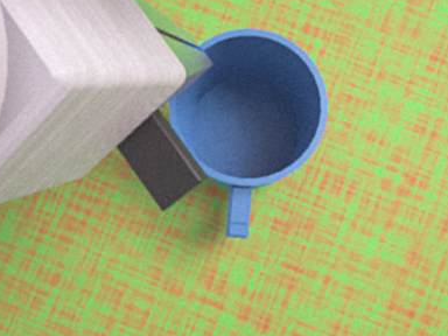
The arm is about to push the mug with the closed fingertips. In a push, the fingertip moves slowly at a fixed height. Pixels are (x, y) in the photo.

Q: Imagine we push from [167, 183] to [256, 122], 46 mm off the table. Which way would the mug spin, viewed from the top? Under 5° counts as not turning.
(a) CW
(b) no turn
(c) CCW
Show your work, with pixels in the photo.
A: In the photo, it goes mostly right.
The center of mass is at [244, 132].
The push's line passes through the center of mass.
Pushing right, through the center of mass, slides it with almost no turn.
Answer: b
